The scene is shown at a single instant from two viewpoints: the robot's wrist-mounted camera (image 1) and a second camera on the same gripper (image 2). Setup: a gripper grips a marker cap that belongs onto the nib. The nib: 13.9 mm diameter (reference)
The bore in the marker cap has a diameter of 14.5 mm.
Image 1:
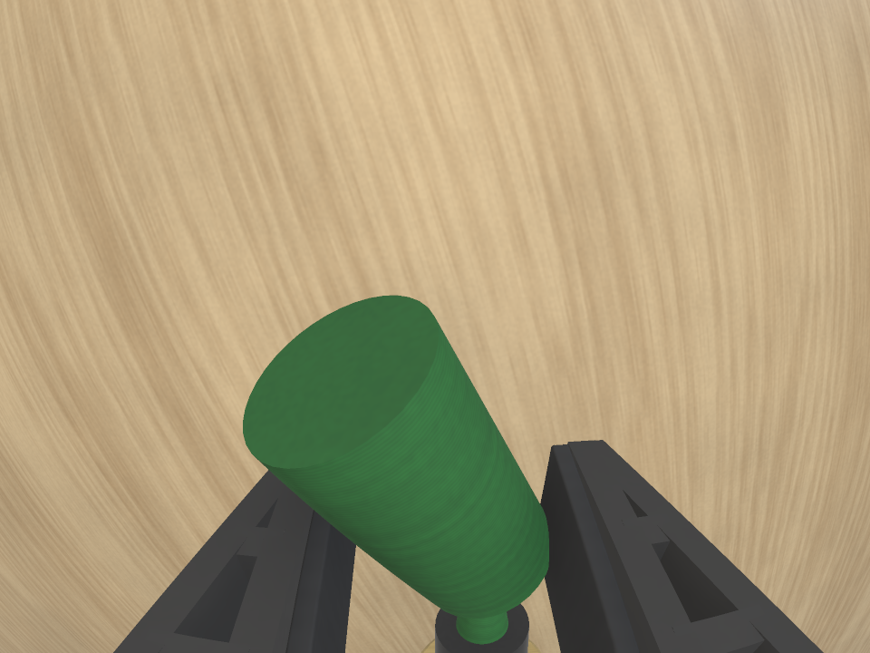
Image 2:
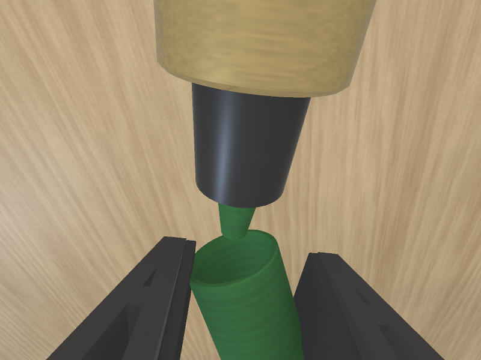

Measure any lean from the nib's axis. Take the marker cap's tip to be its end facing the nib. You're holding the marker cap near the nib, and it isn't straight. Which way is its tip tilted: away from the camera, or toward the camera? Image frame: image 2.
away

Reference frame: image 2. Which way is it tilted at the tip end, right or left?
left

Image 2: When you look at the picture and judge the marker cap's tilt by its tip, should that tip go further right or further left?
The tip should go further right.
